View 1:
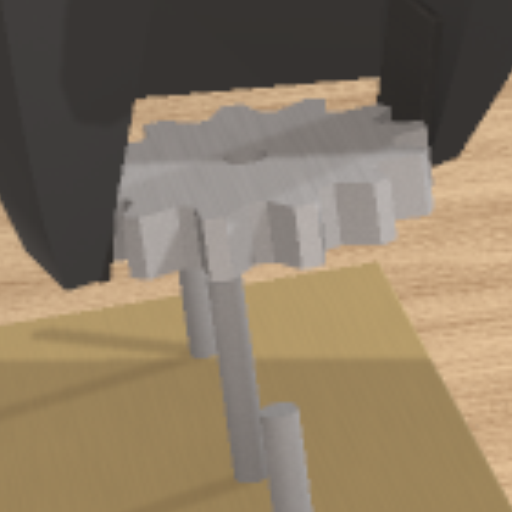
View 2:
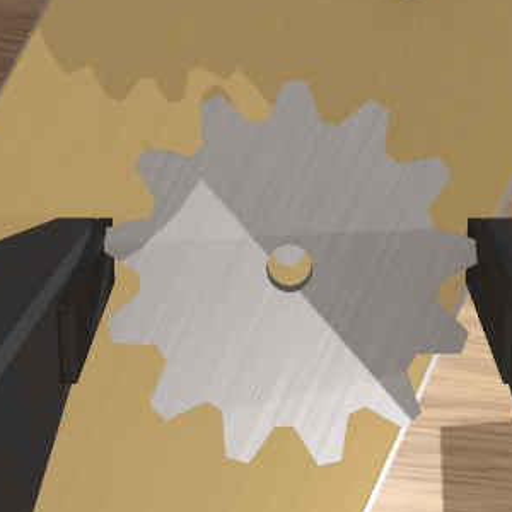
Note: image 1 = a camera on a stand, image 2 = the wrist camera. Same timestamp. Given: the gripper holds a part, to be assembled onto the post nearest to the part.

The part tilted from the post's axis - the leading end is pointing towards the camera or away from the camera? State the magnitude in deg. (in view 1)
0°

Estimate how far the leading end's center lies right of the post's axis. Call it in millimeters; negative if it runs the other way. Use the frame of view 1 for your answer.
0.1
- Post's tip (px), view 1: [278, 410]
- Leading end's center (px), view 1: [253, 216]
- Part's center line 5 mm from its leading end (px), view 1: [248, 179]
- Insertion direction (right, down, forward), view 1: [0.13, 0.93, 0.34]
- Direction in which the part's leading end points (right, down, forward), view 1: [0.13, 0.93, 0.34]
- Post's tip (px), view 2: [288, 249]
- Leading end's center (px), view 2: [289, 263]
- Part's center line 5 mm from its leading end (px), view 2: [289, 266]
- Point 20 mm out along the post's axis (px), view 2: [288, 259]
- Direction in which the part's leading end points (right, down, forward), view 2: [0.00, 0.16, 0.99]
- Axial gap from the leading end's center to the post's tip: 26.4 mm
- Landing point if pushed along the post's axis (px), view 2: [289, 249]
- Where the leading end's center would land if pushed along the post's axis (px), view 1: [279, 409]
